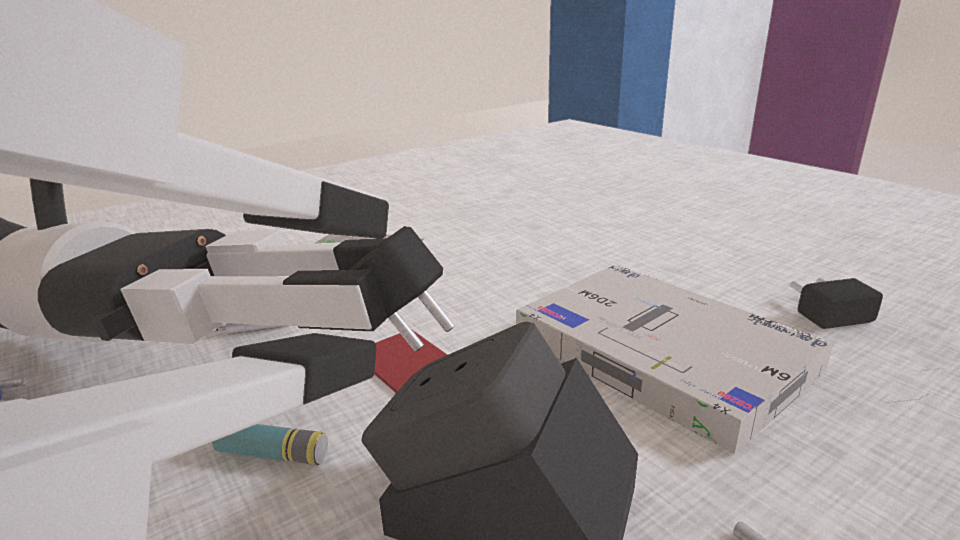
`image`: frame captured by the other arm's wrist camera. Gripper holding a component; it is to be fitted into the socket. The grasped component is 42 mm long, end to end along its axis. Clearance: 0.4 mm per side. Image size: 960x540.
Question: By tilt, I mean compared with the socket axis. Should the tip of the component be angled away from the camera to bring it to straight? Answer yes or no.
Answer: yes
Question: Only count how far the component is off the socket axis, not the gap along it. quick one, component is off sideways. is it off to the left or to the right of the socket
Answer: to the right
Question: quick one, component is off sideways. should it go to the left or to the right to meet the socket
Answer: to the left
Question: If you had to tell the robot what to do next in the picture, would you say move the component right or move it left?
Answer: I'd say move it left.
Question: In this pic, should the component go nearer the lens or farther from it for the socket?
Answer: Nearer
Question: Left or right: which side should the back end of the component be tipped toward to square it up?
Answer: Right
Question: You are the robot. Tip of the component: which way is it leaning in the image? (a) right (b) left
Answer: a
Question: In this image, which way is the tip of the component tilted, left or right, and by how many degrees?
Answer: Right, 4 degrees
